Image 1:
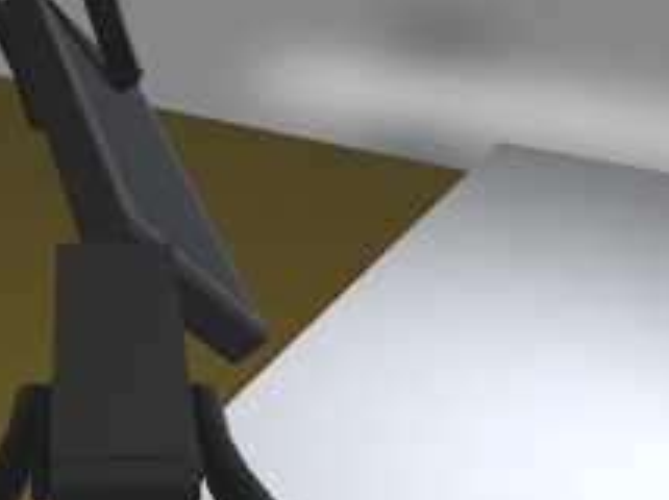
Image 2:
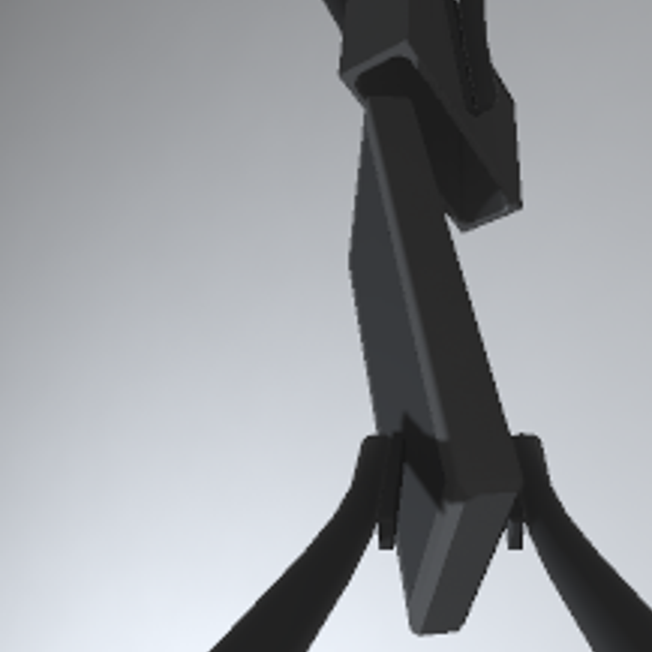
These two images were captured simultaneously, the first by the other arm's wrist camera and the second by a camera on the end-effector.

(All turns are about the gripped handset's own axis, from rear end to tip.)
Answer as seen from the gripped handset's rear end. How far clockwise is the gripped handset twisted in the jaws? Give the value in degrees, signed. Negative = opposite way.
11

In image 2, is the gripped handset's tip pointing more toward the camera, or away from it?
Away

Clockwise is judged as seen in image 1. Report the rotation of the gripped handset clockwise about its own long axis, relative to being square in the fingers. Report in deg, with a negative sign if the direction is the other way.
-11

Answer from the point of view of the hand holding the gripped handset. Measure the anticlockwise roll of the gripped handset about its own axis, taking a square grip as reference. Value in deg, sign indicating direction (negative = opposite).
-11

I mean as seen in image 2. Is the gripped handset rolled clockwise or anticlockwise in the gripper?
Clockwise
